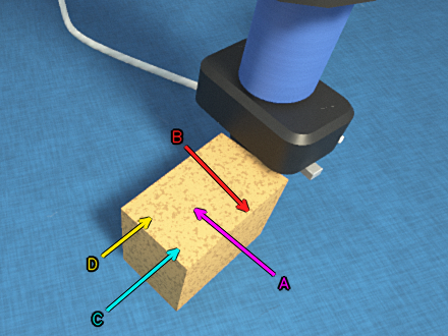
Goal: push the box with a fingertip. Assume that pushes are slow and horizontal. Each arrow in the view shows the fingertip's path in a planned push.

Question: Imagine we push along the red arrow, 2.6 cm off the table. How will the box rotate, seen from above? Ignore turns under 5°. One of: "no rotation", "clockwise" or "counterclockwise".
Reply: clockwise
